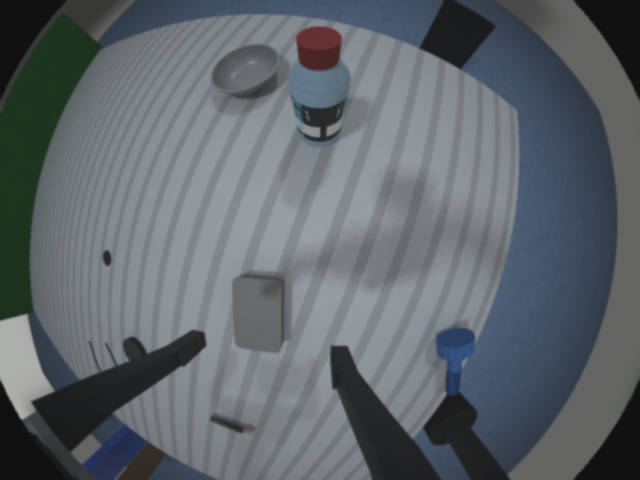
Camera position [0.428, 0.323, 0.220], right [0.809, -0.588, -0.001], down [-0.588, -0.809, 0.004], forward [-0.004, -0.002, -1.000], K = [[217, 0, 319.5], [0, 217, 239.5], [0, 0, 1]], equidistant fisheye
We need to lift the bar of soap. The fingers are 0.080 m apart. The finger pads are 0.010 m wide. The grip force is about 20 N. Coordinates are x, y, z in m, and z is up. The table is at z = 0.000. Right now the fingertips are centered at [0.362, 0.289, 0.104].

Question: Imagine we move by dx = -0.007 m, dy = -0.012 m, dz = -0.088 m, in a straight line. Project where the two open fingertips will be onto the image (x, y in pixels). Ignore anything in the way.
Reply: [249, 315] and [327, 320]

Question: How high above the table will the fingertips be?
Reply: 0.015 m

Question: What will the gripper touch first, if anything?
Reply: The bar of soap
